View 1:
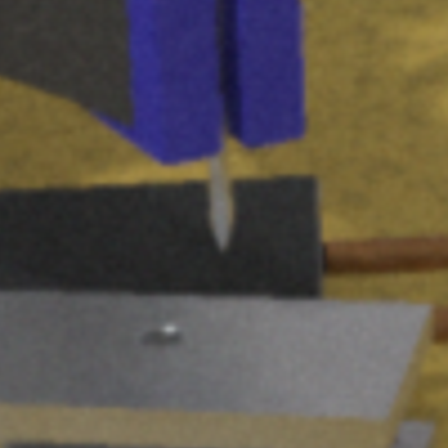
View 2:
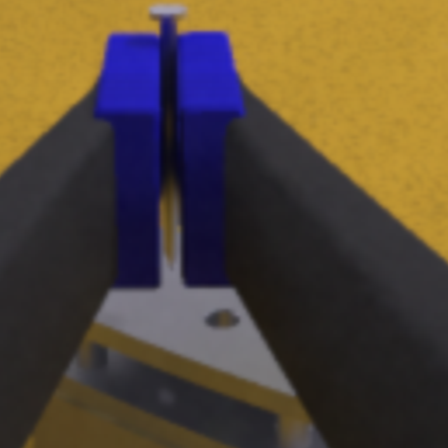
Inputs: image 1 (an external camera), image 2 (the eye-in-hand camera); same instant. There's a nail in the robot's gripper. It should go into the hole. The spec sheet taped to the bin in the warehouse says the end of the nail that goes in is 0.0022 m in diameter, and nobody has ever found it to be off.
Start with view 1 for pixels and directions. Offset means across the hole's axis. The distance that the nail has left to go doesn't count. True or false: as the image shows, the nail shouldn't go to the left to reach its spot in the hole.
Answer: False

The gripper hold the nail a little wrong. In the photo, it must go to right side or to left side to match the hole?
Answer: Left side

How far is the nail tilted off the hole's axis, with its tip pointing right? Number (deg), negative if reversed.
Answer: 0.0

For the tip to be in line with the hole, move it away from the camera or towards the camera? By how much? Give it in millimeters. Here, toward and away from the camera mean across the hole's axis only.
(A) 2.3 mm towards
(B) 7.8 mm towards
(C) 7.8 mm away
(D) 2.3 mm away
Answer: A

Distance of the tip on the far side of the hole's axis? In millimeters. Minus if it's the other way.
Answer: 2.3
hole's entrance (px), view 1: x=161, y=336
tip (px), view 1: x=223, y=249
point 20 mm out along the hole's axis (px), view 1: x=151, y=151
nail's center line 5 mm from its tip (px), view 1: x=220, y=203
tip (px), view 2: x=171, y=270
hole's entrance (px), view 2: x=221, y=318
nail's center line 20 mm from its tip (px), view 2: x=169, y=142
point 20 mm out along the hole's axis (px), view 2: x=222, y=197
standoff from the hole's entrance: 8.2 mm
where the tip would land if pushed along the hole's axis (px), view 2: x=172, y=317
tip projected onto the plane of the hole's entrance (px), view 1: x=226, y=324
